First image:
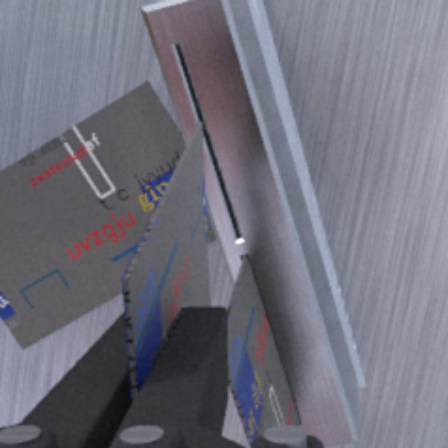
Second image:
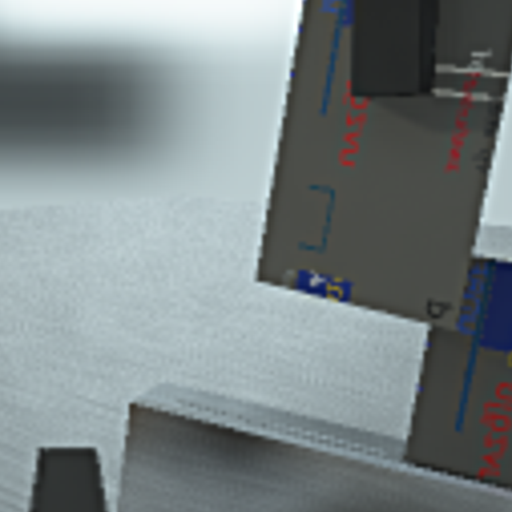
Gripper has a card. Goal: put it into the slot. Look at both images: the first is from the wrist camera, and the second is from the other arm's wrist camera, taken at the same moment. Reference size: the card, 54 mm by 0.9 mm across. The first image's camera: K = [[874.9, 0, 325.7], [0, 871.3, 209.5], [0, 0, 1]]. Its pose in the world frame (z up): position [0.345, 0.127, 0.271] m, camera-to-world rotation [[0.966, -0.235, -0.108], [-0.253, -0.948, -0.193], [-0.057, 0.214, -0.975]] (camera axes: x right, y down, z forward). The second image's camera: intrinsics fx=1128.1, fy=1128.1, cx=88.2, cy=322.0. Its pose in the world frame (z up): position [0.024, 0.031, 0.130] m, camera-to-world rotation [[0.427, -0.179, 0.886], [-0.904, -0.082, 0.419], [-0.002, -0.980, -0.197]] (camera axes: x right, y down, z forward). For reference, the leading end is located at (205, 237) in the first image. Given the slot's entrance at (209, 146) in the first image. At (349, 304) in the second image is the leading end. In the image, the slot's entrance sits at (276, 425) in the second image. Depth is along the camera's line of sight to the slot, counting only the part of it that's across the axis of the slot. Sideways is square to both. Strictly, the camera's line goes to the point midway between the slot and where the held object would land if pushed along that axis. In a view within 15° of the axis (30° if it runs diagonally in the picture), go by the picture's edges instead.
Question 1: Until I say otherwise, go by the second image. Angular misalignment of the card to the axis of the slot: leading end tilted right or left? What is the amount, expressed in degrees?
left, 1°
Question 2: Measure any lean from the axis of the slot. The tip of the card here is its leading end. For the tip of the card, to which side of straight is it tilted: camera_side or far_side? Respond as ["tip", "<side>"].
["tip", "camera_side"]
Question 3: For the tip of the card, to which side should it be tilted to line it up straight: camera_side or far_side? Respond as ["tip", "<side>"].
["tip", "far_side"]
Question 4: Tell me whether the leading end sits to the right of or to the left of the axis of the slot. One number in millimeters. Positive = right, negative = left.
+12.7
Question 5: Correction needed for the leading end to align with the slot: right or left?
left
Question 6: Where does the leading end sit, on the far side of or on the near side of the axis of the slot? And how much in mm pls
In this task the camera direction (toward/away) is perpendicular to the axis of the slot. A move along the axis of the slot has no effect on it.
near side, 2.1 mm
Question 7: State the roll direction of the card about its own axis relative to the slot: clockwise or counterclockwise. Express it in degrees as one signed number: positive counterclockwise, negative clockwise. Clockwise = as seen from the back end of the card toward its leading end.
-15
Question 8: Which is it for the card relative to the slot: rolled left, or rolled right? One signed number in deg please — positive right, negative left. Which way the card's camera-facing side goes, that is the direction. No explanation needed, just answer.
-15
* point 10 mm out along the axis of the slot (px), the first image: (203, 156)
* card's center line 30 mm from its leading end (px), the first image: (189, 292)
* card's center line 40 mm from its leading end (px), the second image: (381, 139)
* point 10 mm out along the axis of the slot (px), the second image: (282, 388)
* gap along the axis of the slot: 34.5 mm
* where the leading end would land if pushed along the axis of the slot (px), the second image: (326, 437)
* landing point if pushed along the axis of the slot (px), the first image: (225, 191)
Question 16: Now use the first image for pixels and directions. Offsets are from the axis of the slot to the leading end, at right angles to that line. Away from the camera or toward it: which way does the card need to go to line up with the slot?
toward
